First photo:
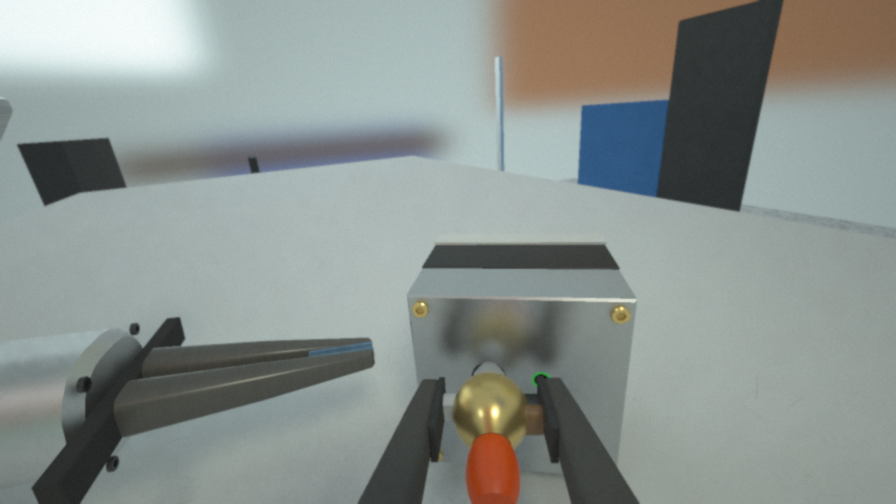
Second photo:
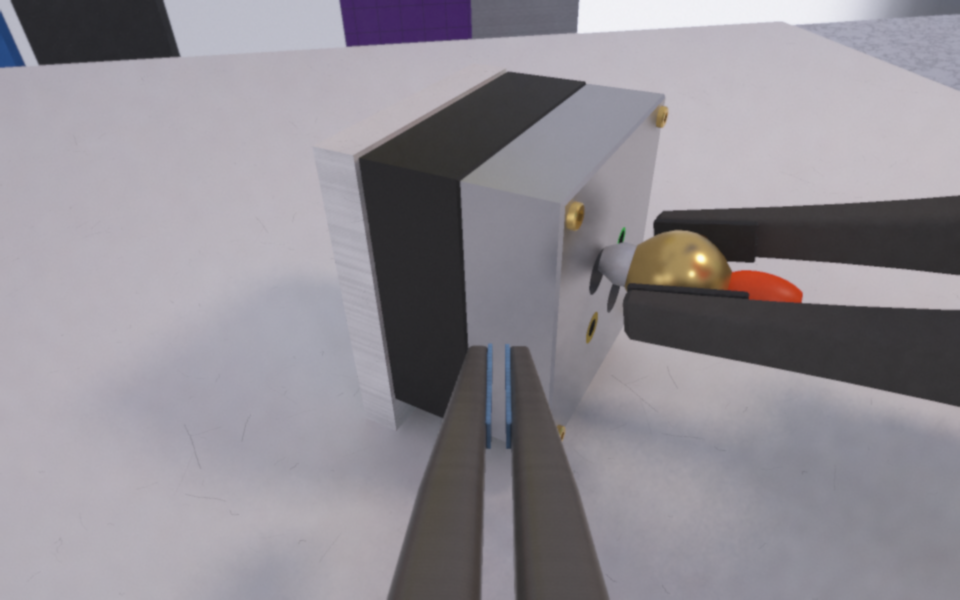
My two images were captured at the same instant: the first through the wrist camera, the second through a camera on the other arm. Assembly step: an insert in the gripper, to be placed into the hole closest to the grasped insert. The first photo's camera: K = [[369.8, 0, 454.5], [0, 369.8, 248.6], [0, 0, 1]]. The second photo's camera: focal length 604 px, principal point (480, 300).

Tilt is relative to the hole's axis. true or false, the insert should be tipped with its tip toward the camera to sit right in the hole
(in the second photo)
false

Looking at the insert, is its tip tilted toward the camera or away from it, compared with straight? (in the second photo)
toward

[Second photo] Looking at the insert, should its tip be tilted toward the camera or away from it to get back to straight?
away

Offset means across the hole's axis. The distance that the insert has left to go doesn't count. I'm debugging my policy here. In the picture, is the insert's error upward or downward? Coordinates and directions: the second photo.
Upward

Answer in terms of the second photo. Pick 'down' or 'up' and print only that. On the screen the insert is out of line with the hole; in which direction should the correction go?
down

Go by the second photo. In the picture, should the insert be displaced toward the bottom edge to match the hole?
Yes

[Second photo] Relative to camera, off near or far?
Near
